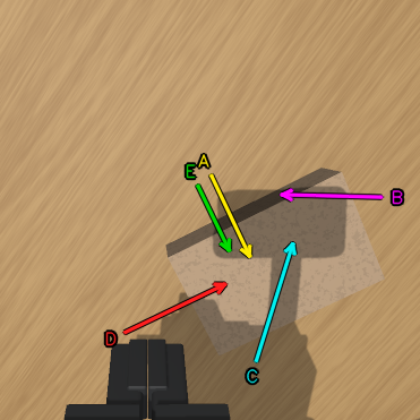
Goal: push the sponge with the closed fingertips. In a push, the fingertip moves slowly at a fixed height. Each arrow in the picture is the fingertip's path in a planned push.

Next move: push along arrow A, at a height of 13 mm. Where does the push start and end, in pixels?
From (211, 175) to (249, 256)

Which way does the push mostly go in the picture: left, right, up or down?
down

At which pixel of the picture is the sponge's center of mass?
(270, 261)

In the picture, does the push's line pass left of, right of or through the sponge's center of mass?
Left of it

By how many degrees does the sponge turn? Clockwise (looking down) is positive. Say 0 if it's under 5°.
-12
